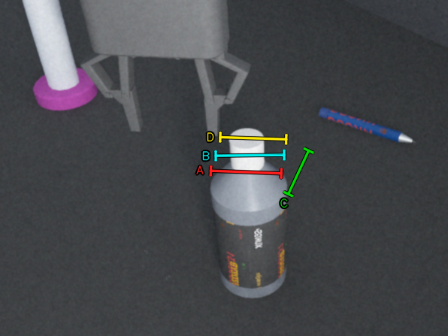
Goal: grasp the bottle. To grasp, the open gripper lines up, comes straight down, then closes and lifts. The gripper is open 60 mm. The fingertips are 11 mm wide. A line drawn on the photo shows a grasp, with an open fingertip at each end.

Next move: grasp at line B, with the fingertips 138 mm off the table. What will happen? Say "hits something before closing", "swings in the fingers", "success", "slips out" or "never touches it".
slips out
